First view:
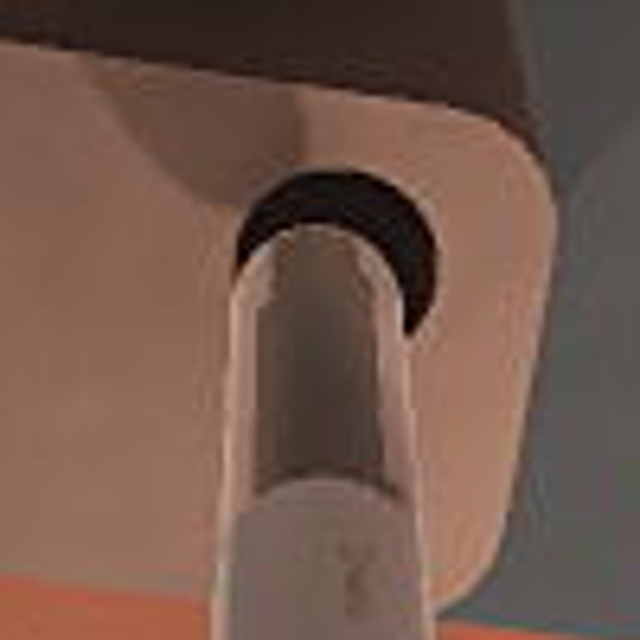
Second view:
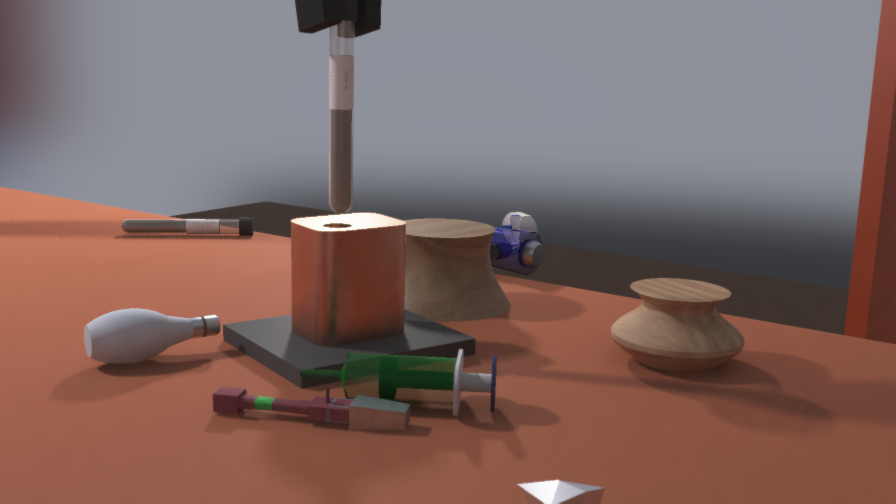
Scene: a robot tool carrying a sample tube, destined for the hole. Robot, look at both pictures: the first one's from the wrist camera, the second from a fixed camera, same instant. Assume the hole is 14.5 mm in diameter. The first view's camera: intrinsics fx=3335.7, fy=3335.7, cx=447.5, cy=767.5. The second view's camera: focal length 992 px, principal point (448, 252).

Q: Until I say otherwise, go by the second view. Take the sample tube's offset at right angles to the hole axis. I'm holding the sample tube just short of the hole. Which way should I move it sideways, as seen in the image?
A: Left.
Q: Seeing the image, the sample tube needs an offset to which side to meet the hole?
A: The left
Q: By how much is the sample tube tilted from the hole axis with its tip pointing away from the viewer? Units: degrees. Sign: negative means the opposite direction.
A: 0
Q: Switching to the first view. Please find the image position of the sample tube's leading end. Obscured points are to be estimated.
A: (316, 285)
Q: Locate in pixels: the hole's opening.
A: (336, 269)
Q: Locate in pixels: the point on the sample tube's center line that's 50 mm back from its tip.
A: (322, 574)
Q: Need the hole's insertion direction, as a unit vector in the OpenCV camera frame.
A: [-0.04, -0.45, 0.89]
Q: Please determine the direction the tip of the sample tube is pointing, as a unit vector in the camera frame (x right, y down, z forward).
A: [-0.04, -0.45, 0.89]
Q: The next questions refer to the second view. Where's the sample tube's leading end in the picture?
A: (340, 213)
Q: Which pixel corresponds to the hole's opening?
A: (337, 225)
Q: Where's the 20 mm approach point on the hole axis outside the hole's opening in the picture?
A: (337, 184)
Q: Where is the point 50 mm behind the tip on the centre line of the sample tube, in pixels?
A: (341, 109)
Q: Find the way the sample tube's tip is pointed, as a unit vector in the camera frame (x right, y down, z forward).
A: [-0.03, 0.98, 0.20]
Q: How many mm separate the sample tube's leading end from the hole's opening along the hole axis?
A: 6.0 mm
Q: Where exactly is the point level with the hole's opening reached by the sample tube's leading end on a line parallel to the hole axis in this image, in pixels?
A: (340, 225)
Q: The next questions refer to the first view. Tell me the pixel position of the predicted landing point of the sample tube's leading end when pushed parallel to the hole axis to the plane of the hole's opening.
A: (316, 258)
